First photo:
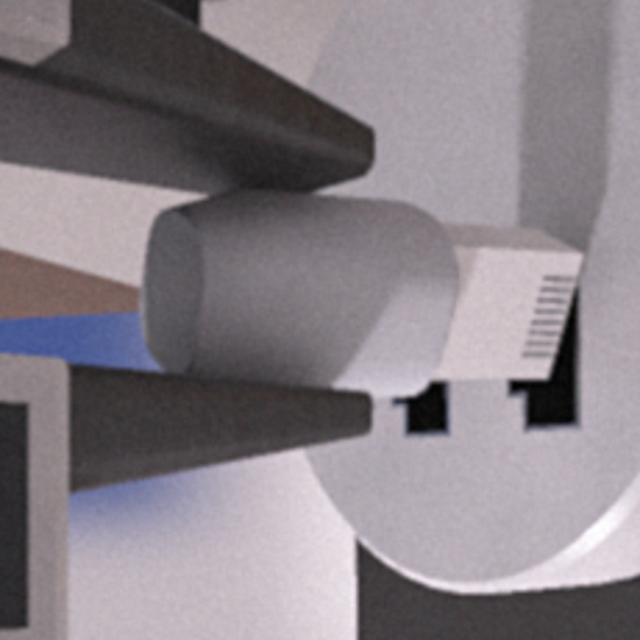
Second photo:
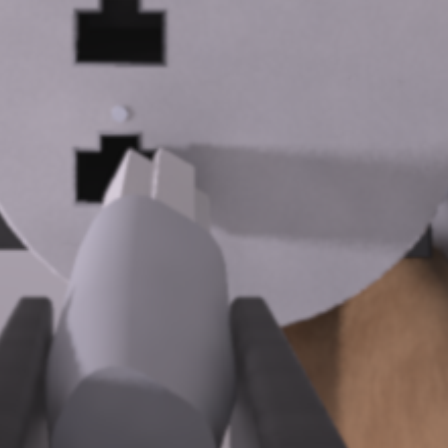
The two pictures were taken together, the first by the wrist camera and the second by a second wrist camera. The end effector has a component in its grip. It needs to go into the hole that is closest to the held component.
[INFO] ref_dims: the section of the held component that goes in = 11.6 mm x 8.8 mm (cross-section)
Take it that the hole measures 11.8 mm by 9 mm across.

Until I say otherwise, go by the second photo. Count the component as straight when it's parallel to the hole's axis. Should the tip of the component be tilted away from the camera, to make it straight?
No

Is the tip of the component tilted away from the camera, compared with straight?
Yes

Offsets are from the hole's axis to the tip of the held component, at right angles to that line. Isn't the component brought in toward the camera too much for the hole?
No

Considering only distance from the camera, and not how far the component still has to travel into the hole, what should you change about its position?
Move it closer to the camera

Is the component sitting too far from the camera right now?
Yes

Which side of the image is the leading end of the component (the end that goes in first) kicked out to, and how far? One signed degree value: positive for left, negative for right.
-2.7°

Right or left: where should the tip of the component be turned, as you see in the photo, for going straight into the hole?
left

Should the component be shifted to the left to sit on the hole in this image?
Yes

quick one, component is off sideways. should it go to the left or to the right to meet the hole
to the left

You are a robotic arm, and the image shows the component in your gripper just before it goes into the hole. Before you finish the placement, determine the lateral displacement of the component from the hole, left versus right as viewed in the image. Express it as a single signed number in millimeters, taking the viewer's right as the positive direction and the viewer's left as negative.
+5.1 mm

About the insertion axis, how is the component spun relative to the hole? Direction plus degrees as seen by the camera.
CW 27.8°

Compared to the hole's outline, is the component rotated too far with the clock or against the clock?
with

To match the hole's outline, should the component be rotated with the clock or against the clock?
against
